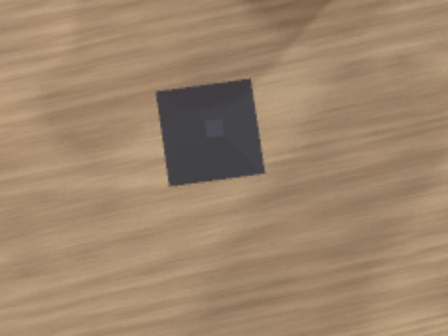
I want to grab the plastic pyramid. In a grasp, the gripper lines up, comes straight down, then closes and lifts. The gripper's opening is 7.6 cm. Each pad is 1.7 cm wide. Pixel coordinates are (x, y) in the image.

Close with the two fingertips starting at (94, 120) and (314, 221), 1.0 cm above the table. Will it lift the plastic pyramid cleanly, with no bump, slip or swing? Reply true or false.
false
